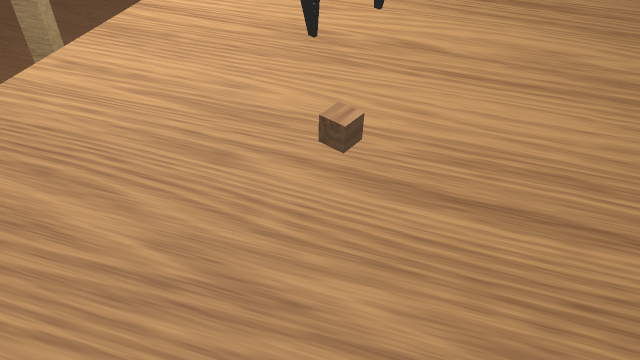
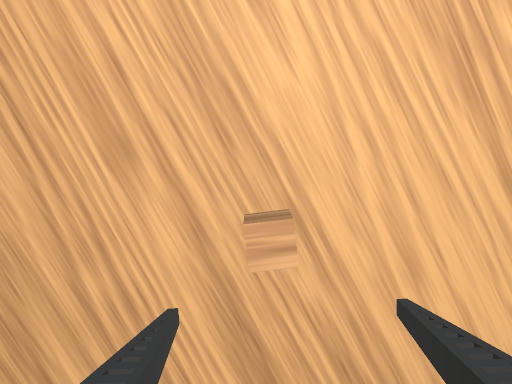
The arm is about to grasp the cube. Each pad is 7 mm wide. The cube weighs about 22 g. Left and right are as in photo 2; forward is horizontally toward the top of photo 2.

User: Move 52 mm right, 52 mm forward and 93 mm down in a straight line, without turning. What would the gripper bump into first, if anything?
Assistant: Nothing
